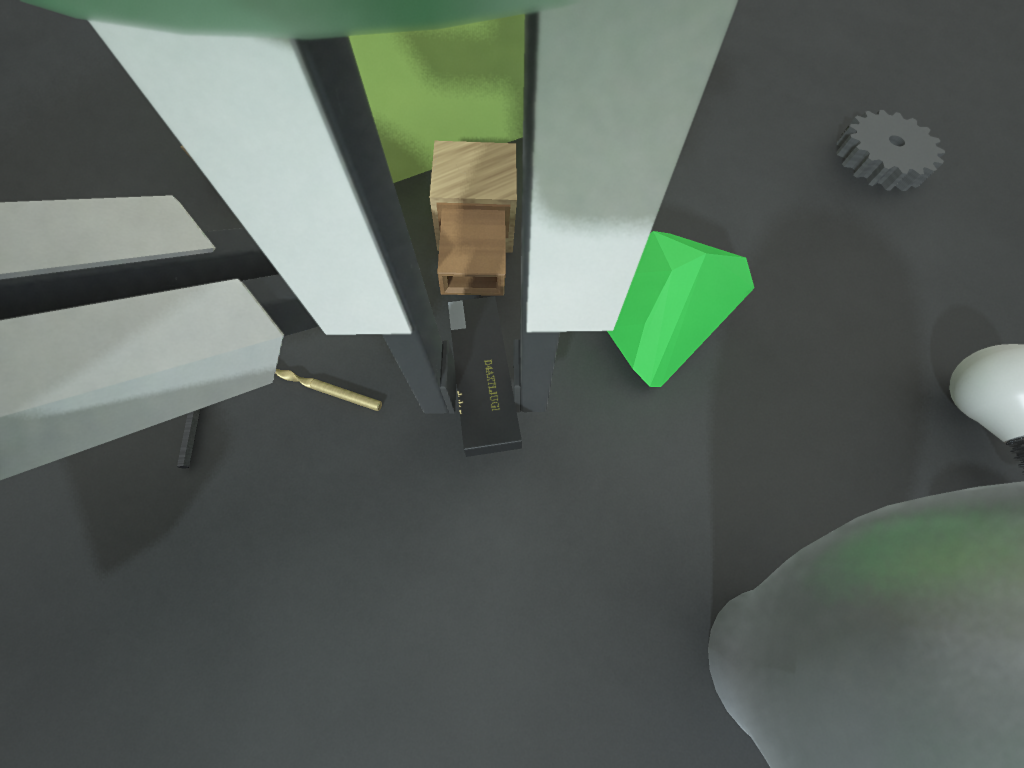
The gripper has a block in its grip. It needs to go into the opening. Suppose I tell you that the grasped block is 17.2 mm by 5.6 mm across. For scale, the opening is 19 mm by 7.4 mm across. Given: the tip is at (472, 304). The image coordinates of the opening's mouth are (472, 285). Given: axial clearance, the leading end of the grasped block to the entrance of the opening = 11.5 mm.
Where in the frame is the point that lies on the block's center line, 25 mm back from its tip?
(480, 358)
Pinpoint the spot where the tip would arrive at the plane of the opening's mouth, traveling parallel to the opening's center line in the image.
(473, 278)
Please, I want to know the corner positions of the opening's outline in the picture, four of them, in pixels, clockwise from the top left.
(446, 278), (496, 279), (496, 291), (448, 290)
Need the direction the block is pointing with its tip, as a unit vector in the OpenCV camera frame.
[-0.15, -0.83, 0.53]
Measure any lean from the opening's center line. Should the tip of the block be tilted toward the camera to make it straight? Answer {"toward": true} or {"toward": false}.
{"toward": true}
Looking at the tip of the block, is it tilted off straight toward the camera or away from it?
Away
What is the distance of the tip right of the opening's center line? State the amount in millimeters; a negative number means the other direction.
0
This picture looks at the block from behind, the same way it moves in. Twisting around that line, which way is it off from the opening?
Counterclockwise.
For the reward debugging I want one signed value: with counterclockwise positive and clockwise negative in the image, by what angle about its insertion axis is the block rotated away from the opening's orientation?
4°
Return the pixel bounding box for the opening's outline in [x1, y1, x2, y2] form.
[446, 278, 496, 291]
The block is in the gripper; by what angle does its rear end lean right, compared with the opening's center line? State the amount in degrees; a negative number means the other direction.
7
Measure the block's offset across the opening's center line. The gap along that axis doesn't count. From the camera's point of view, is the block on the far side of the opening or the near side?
The near side
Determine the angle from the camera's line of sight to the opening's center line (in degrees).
53
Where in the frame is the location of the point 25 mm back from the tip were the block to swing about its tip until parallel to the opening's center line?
(470, 364)
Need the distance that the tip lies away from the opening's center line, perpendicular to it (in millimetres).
4
